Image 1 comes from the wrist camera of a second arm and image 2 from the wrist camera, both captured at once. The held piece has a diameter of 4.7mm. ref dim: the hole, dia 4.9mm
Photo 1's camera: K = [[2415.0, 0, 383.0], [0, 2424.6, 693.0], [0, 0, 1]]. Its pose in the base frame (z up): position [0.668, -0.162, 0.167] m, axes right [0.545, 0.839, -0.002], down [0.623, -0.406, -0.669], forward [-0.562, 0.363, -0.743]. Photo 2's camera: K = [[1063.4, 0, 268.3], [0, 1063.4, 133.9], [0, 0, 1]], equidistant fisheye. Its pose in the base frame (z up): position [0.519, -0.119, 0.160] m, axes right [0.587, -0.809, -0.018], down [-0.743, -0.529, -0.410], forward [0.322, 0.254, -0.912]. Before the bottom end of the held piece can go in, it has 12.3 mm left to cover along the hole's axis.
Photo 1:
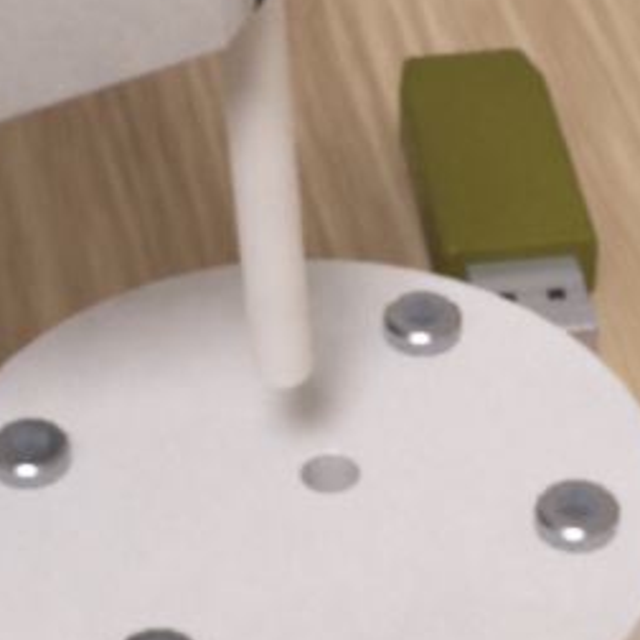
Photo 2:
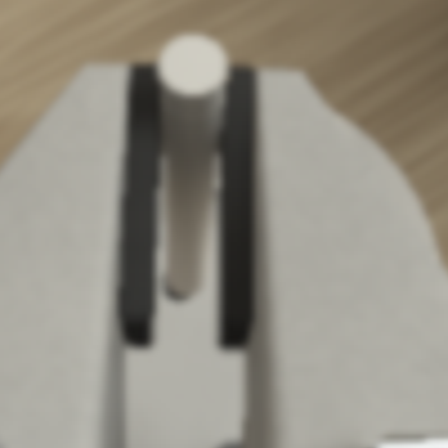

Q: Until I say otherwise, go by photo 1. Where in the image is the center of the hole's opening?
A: (330, 471)
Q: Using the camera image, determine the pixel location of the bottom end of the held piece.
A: (282, 366)
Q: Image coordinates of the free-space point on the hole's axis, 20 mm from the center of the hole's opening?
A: (325, 278)
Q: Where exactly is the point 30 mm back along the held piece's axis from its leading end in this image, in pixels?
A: (253, 56)
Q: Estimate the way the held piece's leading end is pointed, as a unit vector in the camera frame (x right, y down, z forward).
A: [0.03, 0.60, 0.80]
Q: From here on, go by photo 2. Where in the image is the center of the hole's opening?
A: (178, 282)
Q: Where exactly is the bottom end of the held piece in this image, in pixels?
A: (187, 276)
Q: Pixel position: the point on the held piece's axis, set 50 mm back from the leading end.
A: (192, 75)
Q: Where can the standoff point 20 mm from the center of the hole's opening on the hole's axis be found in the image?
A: (160, 231)
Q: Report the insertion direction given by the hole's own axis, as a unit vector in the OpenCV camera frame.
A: [0.02, 0.41, 0.91]
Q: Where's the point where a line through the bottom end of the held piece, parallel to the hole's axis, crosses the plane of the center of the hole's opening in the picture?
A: (195, 304)
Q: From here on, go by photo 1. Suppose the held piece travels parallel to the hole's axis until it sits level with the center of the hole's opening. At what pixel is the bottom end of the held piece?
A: (287, 481)
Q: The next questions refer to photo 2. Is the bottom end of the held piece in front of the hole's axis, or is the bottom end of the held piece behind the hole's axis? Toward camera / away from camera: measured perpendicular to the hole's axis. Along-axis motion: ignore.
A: In front
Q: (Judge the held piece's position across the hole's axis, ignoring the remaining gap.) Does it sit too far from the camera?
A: No.
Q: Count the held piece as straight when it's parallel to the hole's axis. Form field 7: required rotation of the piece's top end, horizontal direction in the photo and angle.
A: Left, 5°
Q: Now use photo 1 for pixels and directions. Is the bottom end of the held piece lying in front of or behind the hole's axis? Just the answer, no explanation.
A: In front
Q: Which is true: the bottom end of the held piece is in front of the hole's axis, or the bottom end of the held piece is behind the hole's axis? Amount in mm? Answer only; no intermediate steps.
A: In front, 1.0 mm
